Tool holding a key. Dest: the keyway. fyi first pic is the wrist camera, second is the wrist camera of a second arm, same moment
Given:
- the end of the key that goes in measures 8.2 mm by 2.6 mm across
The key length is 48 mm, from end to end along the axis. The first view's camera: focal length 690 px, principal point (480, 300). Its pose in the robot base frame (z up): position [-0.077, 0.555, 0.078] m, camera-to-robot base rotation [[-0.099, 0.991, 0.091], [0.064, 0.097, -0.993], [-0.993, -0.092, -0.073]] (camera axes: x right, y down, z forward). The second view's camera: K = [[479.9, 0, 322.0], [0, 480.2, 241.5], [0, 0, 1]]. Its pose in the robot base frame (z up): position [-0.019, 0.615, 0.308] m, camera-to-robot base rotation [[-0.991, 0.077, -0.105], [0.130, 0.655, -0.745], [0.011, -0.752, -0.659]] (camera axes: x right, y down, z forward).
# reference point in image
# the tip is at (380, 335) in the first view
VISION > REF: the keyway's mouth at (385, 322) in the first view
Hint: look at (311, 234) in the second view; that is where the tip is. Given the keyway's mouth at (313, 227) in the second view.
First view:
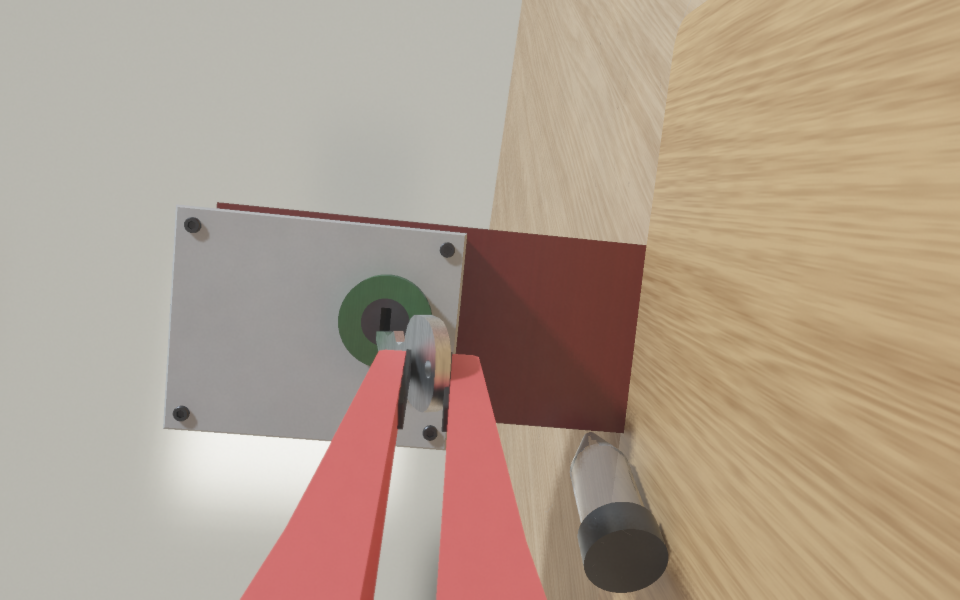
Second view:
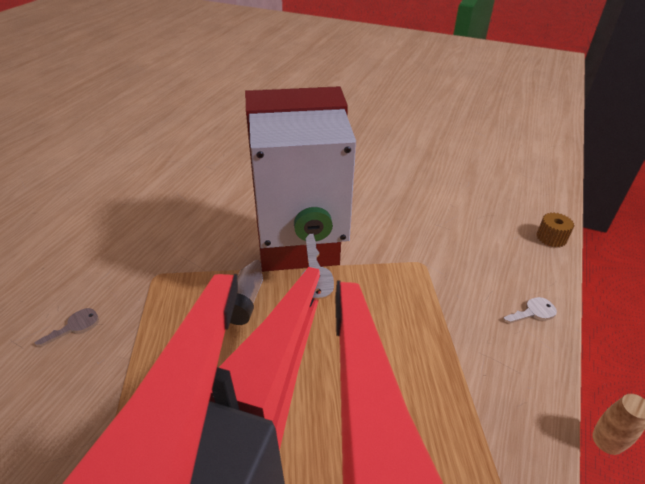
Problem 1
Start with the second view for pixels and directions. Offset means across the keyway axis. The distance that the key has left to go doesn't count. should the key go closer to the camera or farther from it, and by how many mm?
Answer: farther from the camera, 0.8 mm
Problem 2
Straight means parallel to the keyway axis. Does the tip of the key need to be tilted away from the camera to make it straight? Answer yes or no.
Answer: yes
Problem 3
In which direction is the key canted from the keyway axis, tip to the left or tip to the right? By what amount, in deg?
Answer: Right, 3 degrees
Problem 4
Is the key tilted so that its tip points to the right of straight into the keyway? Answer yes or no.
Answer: yes
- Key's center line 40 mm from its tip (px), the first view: (430, 365)
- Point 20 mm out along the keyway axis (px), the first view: (379, 332)
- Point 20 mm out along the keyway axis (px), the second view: (317, 246)
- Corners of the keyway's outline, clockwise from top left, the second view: (307, 226), (319, 225), (319, 228), (307, 229)
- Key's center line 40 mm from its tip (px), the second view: (317, 287)
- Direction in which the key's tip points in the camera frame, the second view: [-0.12, -0.88, 0.46]
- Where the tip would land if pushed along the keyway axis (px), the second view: (310, 227)
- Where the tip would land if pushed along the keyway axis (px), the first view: (382, 331)
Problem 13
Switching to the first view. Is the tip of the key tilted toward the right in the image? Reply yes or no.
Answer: no
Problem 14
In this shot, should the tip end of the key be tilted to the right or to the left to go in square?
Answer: It should be tilted to the right.
